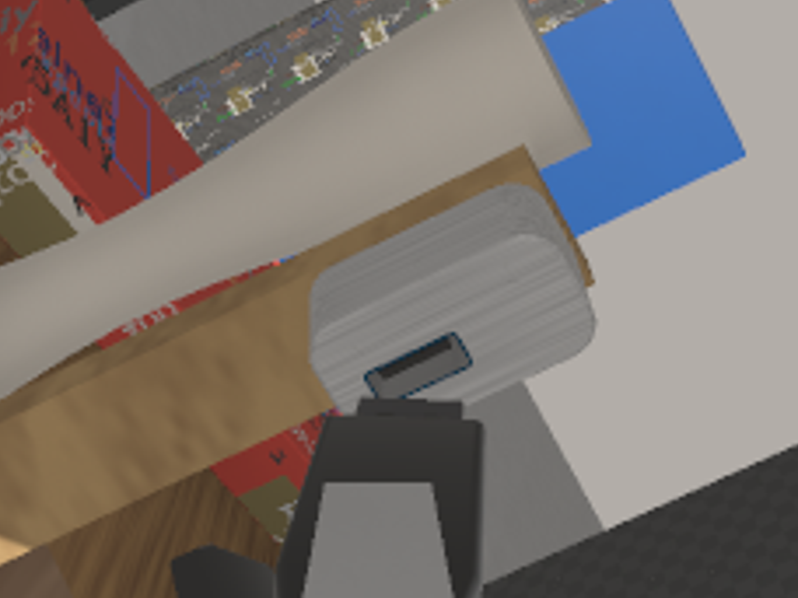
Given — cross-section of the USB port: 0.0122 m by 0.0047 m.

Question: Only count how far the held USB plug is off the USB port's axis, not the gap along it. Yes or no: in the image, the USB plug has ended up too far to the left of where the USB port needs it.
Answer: Yes
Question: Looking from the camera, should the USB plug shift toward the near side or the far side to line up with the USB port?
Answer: Far side
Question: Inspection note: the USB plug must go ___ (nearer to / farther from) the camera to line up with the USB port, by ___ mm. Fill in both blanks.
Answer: Farther from, 3.0 mm
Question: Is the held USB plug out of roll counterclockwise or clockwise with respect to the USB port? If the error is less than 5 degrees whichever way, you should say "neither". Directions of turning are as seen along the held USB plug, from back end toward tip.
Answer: clockwise
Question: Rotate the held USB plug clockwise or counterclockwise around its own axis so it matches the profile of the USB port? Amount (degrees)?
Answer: 28 degrees counterclockwise
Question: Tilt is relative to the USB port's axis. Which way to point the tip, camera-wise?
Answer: Toward the camera.
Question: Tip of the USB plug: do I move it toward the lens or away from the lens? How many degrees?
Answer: Toward the lens, 15°
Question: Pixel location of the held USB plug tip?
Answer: [411, 417]
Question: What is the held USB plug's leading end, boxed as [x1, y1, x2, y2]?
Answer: [358, 396, 463, 438]
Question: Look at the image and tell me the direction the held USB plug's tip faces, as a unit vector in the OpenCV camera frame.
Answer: [0.09, -0.08, 0.99]
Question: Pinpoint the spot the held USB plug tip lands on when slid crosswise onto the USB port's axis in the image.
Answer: [425, 437]
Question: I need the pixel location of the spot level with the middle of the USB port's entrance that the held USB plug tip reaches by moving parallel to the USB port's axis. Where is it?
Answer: [405, 350]
